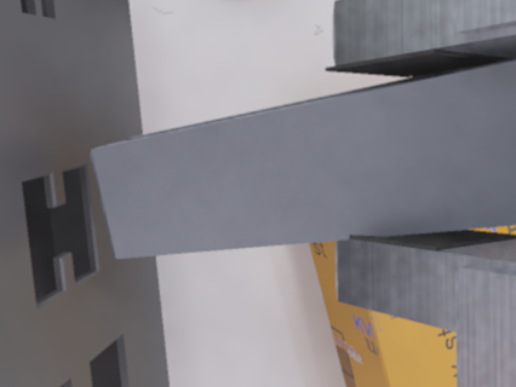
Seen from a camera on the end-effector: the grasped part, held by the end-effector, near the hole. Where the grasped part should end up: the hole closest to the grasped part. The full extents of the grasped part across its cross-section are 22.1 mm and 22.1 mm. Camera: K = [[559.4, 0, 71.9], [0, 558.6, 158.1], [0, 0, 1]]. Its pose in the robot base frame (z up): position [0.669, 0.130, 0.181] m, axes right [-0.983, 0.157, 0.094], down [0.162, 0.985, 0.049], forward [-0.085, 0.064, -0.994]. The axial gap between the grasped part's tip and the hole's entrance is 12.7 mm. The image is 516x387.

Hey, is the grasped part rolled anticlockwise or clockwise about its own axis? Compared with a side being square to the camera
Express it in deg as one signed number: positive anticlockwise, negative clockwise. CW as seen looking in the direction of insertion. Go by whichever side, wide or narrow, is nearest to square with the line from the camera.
8
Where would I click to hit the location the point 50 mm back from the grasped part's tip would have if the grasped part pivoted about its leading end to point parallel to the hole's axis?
(392, 184)
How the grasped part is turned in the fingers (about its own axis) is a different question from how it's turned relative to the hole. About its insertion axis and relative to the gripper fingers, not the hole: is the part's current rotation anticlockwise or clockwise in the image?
anticlockwise
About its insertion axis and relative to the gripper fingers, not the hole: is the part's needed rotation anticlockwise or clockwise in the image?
clockwise
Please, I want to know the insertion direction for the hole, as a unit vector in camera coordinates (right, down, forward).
[-0.85, 0.06, 0.53]
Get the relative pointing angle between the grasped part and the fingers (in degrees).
32 degrees
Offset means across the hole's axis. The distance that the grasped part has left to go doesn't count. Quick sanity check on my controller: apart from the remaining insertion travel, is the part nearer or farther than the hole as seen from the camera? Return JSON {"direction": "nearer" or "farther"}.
{"direction": "farther"}
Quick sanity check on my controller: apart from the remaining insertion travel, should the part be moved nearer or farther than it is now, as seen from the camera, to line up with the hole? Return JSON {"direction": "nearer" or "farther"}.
{"direction": "nearer"}
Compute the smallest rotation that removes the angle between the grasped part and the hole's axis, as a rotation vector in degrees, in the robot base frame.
[-4, 0, -5]
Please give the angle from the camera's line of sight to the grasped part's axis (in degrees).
62 degrees
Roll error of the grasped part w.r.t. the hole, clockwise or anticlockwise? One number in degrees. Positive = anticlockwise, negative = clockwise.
3
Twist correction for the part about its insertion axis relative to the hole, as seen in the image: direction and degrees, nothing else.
clockwise 3°
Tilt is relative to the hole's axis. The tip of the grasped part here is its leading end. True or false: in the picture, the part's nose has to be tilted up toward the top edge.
True
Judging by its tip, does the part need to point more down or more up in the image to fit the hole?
up
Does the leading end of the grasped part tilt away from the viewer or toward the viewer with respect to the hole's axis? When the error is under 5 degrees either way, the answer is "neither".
neither
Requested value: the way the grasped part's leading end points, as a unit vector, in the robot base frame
[0.80, 0.07, -0.60]
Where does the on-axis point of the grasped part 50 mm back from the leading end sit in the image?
(387, 152)
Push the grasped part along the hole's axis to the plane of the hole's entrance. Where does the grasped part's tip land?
(72, 195)
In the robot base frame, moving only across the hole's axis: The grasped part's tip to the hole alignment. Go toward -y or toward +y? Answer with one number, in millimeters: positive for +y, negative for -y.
6.8
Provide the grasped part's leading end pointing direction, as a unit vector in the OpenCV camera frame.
[-0.83, 0.17, 0.53]
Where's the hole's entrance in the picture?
(64, 230)
